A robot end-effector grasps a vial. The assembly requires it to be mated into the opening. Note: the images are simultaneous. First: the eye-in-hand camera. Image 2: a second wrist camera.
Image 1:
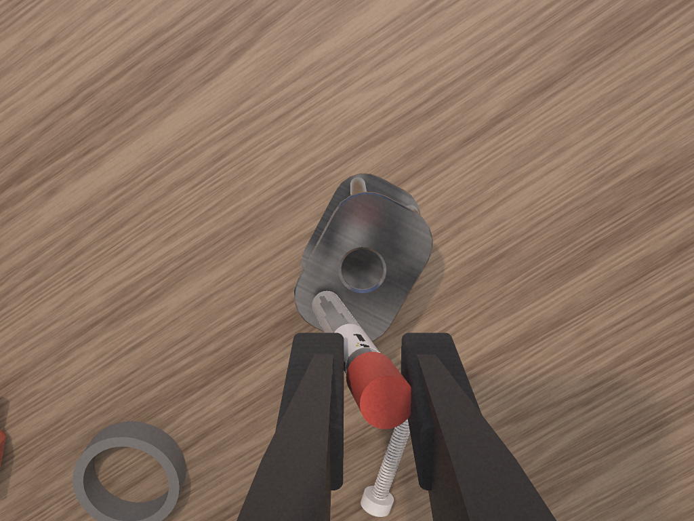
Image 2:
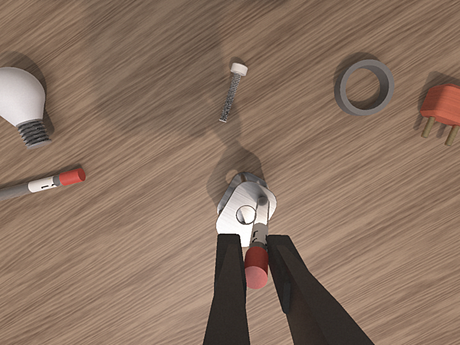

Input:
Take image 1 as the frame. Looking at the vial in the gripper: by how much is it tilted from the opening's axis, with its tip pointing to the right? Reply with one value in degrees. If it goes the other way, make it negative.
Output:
-10
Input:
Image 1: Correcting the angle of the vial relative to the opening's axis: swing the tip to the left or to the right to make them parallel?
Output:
Right
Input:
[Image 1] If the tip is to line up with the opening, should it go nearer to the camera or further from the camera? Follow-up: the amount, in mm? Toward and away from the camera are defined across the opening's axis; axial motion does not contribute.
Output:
Nearer, 9.8 mm
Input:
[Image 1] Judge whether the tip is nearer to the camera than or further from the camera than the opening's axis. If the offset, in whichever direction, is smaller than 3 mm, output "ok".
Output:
Further
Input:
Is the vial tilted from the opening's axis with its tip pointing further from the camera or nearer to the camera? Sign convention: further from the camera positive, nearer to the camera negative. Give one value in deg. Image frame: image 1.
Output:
6
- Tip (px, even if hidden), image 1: (325, 304)
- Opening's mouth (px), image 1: (362, 270)
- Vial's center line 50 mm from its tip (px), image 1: (357, 355)
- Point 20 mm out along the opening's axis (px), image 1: (364, 291)
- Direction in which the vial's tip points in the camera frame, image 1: [-0.17, -0.17, 0.97]
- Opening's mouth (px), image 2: (246, 215)
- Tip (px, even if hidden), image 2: (263, 202)
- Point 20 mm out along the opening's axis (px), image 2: (248, 226)
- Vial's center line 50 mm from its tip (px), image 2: (258, 240)
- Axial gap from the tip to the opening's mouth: 2.2 mm
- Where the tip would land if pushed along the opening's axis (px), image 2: (262, 201)
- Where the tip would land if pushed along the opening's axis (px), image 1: (326, 302)
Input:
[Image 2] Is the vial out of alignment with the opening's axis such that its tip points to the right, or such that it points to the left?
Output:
Right
